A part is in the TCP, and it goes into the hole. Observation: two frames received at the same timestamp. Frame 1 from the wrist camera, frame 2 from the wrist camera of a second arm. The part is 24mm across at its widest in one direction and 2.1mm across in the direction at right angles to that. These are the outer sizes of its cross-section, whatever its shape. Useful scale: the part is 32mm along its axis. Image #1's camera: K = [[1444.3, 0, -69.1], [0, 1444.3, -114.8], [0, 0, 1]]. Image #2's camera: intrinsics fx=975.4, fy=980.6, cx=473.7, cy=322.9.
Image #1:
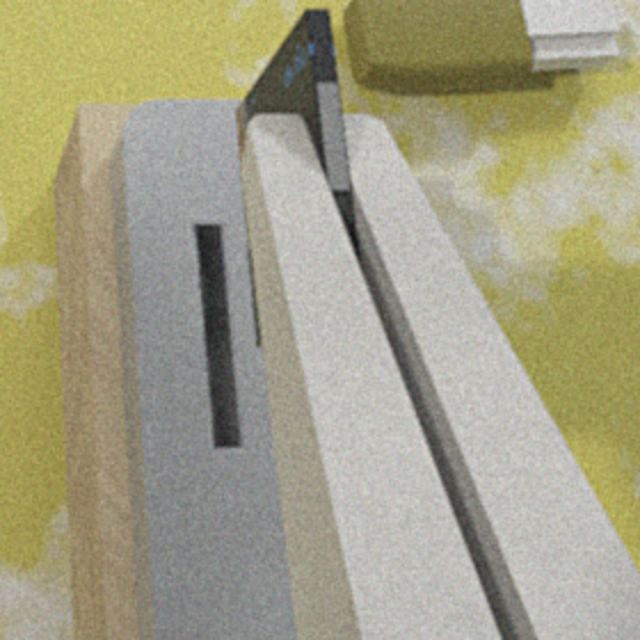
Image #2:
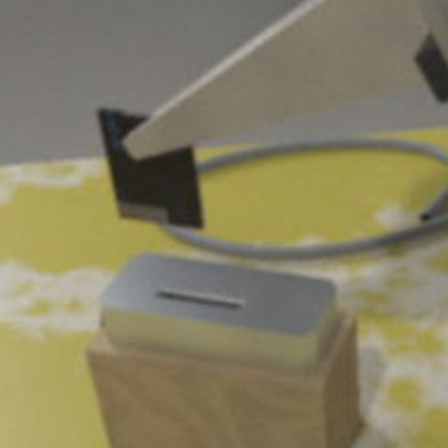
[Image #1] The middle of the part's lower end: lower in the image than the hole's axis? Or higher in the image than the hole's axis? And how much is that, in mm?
7 mm higher

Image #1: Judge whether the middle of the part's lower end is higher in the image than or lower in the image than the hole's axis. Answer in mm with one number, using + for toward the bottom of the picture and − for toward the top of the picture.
-7
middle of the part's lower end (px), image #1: (255, 225)
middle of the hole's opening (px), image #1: (218, 332)
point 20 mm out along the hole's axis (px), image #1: (253, 305)
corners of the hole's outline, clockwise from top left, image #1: (195, 223), (221, 223), (242, 448), (214, 448)
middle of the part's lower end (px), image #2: (162, 222)
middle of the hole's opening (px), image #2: (199, 298)
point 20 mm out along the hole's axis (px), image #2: (189, 240)
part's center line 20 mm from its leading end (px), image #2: (150, 157)
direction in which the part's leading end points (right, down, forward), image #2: [-0.05, 0.78, 0.62]
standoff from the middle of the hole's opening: 24 mm
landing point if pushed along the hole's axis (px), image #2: (175, 295)
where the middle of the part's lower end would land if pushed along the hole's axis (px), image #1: (213, 267)
